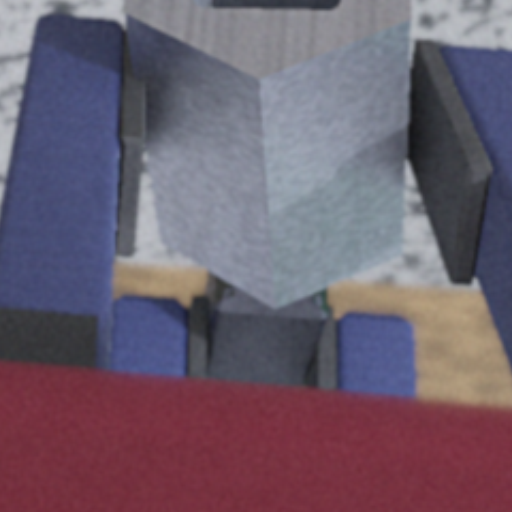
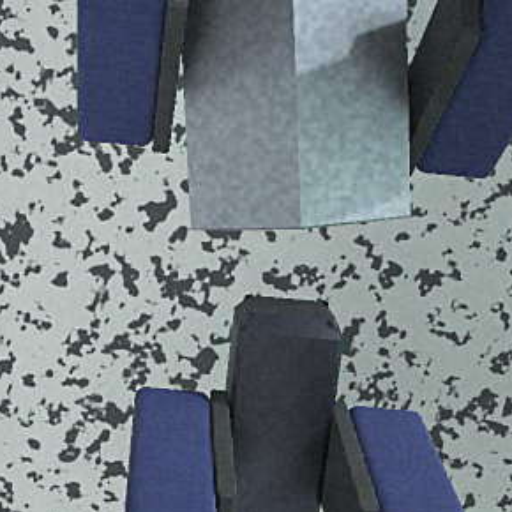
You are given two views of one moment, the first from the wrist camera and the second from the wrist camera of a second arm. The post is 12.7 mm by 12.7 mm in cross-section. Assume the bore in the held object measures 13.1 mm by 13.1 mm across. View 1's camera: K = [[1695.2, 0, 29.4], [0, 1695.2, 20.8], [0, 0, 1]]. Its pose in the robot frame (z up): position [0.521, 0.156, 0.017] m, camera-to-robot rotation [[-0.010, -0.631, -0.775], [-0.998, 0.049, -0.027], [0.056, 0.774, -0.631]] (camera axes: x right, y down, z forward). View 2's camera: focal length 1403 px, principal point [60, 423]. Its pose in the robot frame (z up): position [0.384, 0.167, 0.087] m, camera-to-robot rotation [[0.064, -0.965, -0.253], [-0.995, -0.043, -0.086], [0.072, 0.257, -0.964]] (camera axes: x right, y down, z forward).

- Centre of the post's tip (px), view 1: [274, 256]
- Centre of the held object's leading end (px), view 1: [284, 193]
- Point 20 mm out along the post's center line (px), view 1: [296, 167]
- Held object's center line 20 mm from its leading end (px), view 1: [277, 75]
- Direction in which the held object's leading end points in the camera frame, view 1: [0.14, 0.66, 0.74]
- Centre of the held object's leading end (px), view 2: [297, 219]
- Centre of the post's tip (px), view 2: [289, 306]
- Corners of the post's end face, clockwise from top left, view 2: [244, 292], [327, 300], [337, 321], [249, 313]
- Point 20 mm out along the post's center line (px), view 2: [310, 142]
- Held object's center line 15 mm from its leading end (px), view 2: [293, 93]
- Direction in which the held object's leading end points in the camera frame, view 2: [0.07, 0.98, 0.21]
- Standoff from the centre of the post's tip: 10.4 mm
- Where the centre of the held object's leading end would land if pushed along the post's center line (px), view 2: [287, 302]
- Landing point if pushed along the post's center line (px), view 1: [273, 238]

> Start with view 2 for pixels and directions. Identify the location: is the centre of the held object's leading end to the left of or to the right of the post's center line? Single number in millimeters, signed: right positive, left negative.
-0.3

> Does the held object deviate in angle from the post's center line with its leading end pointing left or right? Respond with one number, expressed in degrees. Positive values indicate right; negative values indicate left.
+9

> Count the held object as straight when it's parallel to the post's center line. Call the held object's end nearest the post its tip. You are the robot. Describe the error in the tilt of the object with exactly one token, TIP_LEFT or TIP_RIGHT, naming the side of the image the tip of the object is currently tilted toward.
TIP_RIGHT

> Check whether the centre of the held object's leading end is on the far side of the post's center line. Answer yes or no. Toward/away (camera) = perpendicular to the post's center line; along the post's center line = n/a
Yes

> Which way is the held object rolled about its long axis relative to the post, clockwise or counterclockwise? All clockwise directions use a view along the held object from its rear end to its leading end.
Clockwise

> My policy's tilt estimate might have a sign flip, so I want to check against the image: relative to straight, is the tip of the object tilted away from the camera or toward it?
The tip is tilted toward the camera.

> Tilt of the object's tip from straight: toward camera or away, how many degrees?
Toward, 6°
